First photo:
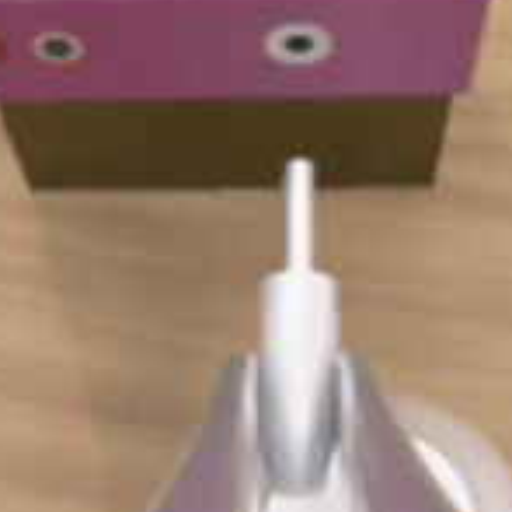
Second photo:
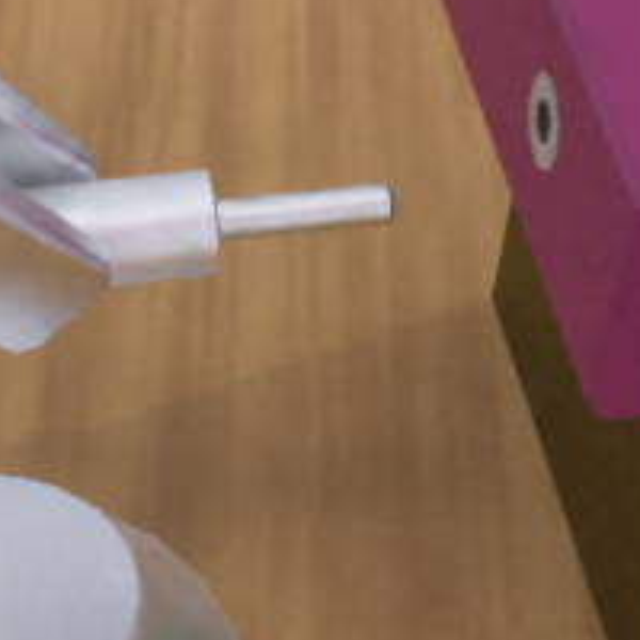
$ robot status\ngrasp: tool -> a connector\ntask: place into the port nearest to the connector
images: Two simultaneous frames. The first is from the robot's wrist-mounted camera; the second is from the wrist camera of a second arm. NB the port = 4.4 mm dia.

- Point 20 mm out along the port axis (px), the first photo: [301, 168]
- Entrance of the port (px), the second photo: [543, 121]
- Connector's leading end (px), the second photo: [392, 202]
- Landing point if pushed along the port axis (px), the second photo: [527, 195]
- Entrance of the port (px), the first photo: [298, 44]
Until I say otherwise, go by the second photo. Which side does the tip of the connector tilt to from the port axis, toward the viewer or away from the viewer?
Toward
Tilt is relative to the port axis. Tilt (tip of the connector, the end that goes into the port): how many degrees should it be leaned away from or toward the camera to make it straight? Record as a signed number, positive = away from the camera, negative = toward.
4°
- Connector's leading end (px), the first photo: [299, 163]
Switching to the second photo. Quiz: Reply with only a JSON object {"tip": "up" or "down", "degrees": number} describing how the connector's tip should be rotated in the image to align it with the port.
{"tip": "down", "degrees": 3}
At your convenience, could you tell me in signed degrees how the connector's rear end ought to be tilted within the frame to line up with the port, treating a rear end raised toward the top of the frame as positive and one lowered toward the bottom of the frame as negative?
+3°
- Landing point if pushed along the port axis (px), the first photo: [297, 82]
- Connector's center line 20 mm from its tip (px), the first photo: [298, 299]
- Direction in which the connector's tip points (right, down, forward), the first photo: [0.01, -0.86, 0.50]
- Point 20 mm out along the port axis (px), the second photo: [339, 131]
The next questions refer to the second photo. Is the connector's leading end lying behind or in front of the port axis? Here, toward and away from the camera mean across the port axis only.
Behind
